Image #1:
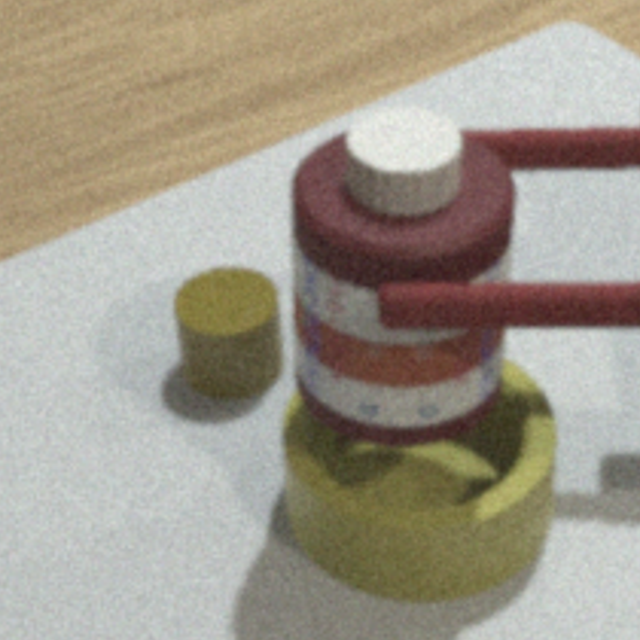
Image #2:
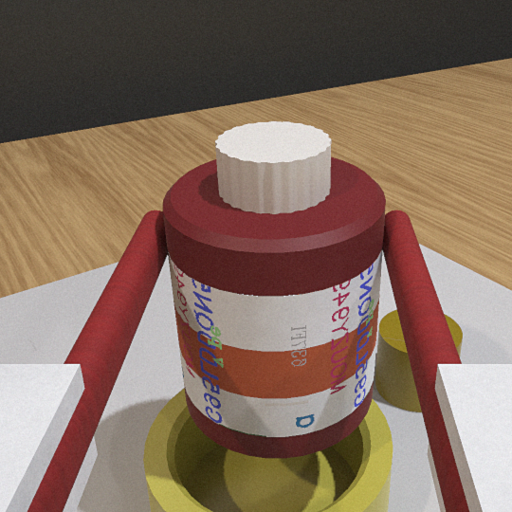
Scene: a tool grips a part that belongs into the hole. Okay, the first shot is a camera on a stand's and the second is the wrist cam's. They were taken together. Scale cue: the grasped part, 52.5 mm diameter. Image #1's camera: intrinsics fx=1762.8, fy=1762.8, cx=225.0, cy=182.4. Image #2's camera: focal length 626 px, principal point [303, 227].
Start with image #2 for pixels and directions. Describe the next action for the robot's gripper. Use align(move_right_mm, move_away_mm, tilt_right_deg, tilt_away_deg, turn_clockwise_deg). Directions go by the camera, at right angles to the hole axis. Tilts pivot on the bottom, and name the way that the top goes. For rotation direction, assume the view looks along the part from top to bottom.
align(-3.4, -4.7, 0, 2, 0)
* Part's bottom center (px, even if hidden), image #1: [397, 379]
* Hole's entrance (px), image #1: [417, 426]
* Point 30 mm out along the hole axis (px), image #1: [415, 338]
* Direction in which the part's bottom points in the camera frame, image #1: [0.04, 0.80, 0.59]
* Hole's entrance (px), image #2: [269, 437]
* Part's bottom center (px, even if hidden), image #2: [279, 389]
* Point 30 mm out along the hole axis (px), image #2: [266, 352]
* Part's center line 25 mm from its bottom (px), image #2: [278, 318]
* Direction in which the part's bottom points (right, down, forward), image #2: [0.00, 0.88, 0.48]
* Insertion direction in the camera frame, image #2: [0.00, 0.90, 0.44]
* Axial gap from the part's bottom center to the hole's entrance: 13.4 mm
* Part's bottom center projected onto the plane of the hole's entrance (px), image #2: [280, 425]
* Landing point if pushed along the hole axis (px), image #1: [399, 418]
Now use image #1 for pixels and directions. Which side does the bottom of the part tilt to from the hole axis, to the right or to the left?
Left
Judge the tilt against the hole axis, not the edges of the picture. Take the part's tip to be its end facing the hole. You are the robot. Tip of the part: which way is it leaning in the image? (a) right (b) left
b
